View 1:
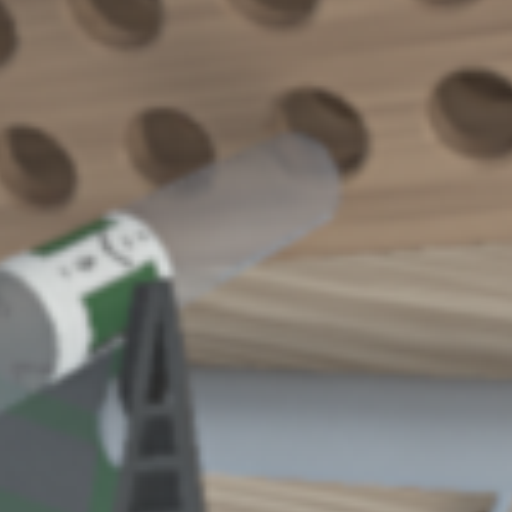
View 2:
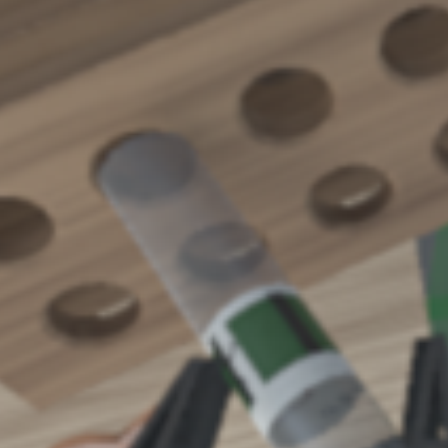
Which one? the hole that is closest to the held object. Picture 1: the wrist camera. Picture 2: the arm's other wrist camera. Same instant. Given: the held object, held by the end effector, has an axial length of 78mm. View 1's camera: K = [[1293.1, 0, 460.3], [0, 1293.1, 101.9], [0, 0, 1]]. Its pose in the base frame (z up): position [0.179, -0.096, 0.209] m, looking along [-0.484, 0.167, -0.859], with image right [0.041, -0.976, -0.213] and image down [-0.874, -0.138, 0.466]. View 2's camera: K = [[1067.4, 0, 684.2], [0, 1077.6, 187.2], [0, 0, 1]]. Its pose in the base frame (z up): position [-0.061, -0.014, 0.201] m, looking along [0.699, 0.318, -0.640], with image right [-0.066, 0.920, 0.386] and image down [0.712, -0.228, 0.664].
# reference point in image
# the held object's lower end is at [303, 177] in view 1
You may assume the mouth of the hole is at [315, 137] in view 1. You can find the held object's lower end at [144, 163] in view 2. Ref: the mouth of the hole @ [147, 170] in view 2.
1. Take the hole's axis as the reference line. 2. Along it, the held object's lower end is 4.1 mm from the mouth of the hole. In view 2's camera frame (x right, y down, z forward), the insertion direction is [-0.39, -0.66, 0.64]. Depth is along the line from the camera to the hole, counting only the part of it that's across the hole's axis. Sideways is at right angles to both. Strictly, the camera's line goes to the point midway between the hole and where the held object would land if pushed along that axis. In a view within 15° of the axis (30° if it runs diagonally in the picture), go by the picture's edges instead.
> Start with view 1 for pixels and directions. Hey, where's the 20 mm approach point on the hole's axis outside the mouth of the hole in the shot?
[273, 205]
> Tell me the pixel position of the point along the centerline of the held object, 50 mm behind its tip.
[61, 303]
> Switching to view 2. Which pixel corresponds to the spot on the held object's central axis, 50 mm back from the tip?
[291, 375]
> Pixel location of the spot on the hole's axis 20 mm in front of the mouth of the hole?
[155, 250]
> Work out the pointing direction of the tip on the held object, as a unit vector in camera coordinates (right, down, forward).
[-0.65, -0.65, 0.40]
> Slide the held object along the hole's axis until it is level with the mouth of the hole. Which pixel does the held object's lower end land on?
[143, 147]
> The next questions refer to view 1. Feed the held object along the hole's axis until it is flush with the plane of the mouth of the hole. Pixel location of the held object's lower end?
[312, 164]
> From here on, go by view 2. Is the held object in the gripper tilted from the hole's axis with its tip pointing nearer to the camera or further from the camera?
Nearer
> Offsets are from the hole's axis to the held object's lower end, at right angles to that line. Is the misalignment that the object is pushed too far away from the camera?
No
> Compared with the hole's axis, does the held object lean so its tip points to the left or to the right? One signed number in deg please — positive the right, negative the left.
-20
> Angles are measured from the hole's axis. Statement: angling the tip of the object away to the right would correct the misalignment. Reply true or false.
true
